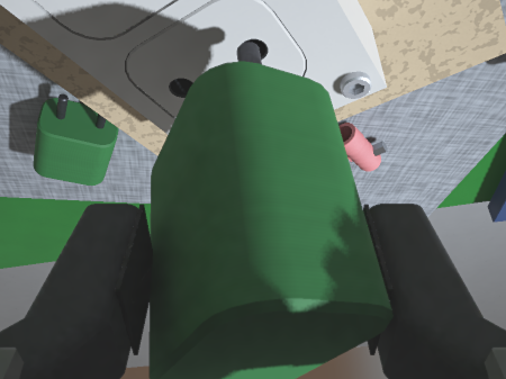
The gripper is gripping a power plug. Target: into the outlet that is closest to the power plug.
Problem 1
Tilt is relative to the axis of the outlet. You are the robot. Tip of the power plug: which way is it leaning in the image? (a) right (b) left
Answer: b
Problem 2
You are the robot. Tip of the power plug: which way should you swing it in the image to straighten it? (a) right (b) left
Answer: a
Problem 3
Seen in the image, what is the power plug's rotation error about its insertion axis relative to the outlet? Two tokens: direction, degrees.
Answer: anticlockwise 32
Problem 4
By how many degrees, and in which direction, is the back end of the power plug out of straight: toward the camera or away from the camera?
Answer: 2°, toward the camera
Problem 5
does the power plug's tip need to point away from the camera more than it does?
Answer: no
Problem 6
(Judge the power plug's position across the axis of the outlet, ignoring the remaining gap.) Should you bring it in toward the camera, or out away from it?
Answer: Out away from it
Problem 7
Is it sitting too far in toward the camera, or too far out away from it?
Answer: Too far in toward the camera
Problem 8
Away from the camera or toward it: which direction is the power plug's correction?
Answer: Away from the camera.
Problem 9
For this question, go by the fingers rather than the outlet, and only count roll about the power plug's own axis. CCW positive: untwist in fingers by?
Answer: +25°
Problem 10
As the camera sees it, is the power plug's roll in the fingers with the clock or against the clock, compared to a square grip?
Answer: with the clock
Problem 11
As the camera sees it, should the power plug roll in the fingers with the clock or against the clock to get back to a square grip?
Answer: against the clock
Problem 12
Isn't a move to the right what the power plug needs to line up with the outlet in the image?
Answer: No
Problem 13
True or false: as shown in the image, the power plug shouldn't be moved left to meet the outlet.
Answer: False
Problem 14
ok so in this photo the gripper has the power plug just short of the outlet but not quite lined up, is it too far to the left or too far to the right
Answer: too far to the right
